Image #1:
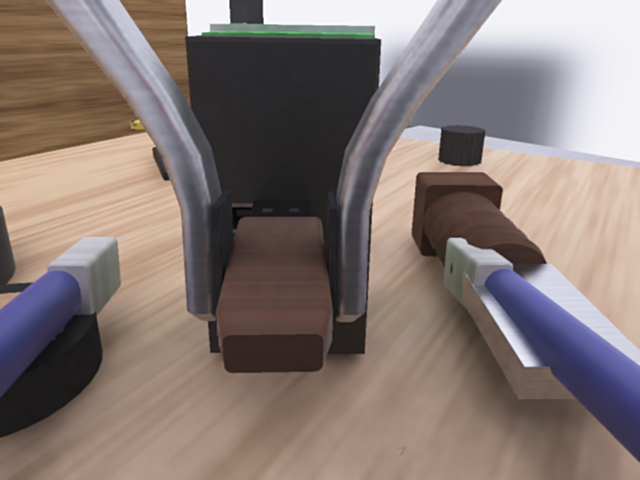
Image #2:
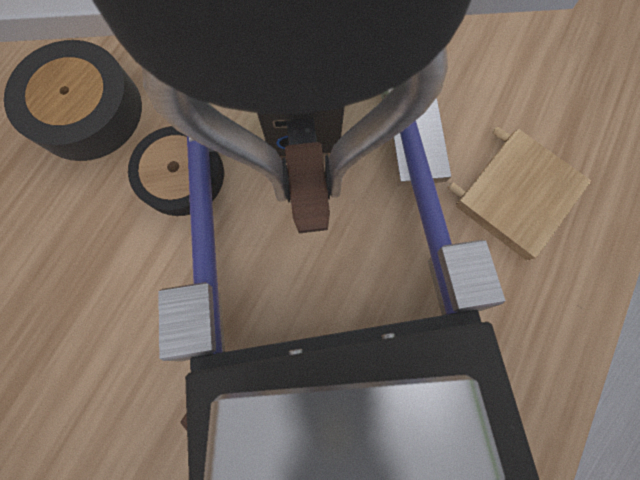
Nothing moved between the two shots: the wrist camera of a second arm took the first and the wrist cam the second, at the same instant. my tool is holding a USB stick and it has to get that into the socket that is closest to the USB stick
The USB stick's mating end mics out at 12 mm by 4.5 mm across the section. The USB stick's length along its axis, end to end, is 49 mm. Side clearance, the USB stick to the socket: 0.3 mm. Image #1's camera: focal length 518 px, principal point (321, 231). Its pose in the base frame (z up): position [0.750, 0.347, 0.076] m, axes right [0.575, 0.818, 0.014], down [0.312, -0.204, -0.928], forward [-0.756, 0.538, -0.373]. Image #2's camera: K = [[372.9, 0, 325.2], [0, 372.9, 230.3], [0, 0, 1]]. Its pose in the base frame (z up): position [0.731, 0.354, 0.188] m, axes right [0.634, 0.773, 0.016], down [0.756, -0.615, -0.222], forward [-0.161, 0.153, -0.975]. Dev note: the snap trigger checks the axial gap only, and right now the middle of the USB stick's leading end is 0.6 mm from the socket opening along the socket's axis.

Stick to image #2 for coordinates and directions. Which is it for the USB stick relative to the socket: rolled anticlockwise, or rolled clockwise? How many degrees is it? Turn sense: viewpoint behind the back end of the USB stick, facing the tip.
Clockwise, 0.1°
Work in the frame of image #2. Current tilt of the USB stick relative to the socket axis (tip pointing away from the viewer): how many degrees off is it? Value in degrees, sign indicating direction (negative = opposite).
-1.6
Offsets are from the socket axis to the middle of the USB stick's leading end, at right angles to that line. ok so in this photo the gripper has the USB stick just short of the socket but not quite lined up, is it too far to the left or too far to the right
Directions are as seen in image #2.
too far to the right
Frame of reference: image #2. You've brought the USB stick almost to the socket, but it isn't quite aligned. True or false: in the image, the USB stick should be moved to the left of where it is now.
True
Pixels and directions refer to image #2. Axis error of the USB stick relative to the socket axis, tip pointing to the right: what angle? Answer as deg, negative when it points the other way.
-2.7
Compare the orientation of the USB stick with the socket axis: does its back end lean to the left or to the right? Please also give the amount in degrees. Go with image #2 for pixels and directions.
Right, 2.7°
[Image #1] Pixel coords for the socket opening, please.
(258, 218)
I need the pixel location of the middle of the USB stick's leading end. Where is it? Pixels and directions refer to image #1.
(281, 210)
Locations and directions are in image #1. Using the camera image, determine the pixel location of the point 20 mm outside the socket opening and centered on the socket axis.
(246, 257)
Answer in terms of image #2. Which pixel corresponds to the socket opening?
(289, 123)
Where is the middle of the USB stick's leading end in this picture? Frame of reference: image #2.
(300, 121)
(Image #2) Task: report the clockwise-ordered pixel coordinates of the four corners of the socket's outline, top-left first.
(274, 121), (303, 119), (303, 125), (275, 127)
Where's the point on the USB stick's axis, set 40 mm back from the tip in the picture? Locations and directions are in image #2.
(310, 209)
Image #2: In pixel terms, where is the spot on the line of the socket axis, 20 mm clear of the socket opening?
(291, 165)
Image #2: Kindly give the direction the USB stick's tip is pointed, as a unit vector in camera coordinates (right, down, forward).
[-0.12, -0.97, 0.19]
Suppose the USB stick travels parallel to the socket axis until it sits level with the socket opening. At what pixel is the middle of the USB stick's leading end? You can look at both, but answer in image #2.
(300, 120)
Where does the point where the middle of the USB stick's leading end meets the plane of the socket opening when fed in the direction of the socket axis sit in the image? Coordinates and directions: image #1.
(282, 209)
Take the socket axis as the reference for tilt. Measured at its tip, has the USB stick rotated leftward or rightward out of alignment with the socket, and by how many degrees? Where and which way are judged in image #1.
Leftward, 3.0°
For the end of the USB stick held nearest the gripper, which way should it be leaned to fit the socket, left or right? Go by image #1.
left
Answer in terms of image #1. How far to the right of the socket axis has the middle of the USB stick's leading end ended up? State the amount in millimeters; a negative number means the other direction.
4
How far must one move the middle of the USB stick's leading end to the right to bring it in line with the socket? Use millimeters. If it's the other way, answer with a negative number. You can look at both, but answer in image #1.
-4
